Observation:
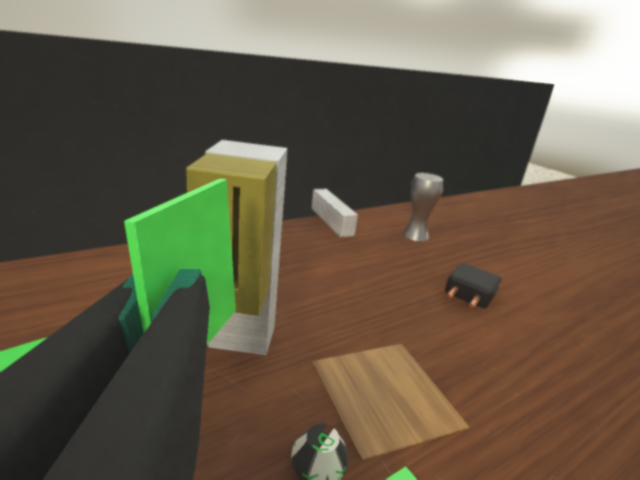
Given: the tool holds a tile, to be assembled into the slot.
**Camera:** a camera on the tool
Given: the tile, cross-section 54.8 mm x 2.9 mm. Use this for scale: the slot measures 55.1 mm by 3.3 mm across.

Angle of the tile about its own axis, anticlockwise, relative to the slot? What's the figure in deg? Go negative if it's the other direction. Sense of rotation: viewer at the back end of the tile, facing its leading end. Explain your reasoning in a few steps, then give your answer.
Across its leading end, its midline runs from [223, 179] to [232, 310]
Matched to the slot, that would run from [230, 179] to [226, 308]
So it's rolled about 6° anticlockwise
Answer: 6
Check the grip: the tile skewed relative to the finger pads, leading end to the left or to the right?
right
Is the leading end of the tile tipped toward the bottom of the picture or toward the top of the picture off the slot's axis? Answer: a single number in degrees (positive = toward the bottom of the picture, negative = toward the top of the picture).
5
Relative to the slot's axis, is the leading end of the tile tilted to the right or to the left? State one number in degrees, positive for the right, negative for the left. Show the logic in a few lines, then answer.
Leading end at [228, 248]
50 mm back along its center line: [149, 314]
If it were straight, that would be at [176, 329]
The difference has a component of 25.8 px to the left
At about 3.52 px/mm, that's 25.8 / 3.52 = 7.3 mm
Its back end leans asin(7.3 / 50) = 8° that way, so its leading end points to the right
Answer: 8
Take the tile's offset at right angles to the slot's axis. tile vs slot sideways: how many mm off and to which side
8.6 mm, right
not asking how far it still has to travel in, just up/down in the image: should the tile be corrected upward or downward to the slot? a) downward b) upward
a
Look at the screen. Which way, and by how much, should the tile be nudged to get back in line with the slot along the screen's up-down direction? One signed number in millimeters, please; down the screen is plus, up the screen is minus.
+14.6 mm
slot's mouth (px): [235, 241]
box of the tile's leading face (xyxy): [219, 178, 235, 310]
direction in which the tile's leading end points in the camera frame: [0.22, -0.34, 0.91]
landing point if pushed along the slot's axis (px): [250, 214]
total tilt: 10°
